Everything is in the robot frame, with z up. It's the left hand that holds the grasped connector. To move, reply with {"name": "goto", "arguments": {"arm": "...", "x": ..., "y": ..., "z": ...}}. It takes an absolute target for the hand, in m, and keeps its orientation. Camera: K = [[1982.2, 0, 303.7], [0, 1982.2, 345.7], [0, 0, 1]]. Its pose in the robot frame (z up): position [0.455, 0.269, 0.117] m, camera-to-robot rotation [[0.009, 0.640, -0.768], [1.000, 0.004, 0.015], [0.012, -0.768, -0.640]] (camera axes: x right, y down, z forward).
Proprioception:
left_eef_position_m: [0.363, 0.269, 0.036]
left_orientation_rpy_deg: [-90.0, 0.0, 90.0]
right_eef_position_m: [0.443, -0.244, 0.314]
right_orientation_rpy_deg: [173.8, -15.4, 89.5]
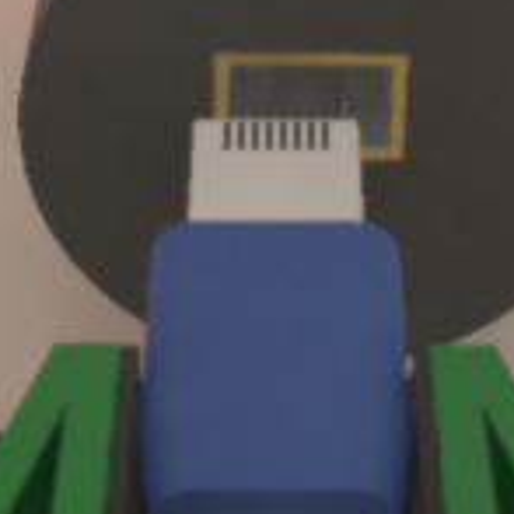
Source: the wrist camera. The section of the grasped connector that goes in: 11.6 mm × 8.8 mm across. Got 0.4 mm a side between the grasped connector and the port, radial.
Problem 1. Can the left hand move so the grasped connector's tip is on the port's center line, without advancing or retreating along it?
{"name": "goto", "arguments": {"arm": "left", "x": 0.363, "y": 0.272, "z": 0.037}}
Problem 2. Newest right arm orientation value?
[173.8, -15.4, 89.5]
